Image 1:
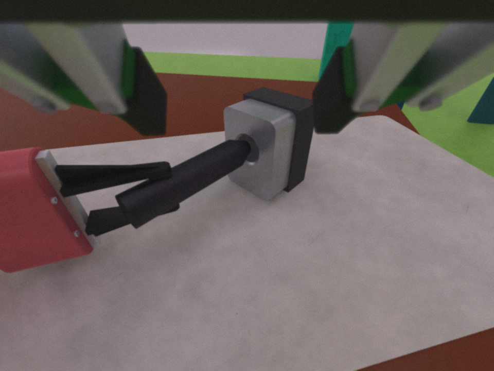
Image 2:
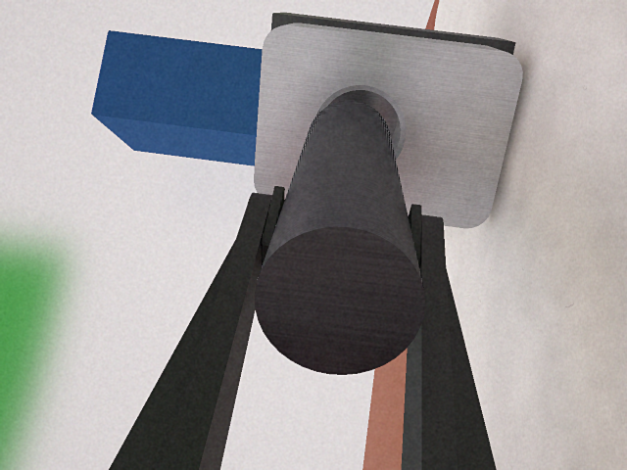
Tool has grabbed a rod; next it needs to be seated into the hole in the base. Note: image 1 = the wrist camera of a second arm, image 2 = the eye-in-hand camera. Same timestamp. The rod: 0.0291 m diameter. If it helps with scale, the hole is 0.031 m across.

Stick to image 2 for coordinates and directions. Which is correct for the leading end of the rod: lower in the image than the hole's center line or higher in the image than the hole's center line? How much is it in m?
0.001 m higher
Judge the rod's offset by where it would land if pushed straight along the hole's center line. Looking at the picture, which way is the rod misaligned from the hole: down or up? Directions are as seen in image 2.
Up
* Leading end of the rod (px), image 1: (246, 146)
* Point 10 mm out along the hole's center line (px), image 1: (240, 153)
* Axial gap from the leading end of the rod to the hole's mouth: 0.001 m
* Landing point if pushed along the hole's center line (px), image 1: (247, 146)
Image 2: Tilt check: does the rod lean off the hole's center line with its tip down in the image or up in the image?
Up
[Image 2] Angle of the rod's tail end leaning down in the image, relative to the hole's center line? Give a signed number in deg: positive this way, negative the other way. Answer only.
2
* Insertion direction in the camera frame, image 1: [0.68, -0.46, 0.57]
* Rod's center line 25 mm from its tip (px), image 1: (228, 156)
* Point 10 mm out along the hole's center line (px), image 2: (358, 138)
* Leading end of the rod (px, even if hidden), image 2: (349, 130)
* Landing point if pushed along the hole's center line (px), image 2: (349, 130)
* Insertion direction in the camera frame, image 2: [0.08, -0.37, 0.92]
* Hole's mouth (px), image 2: (359, 132)
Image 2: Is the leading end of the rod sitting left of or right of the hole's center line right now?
Left
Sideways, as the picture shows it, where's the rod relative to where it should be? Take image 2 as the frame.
Too far left
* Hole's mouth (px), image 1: (246, 149)
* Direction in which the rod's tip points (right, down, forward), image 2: [0.06, -0.40, 0.91]
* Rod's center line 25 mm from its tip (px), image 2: (348, 148)
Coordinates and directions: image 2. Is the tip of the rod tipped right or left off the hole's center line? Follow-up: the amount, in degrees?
1° left
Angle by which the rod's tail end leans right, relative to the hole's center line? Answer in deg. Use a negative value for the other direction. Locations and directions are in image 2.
1
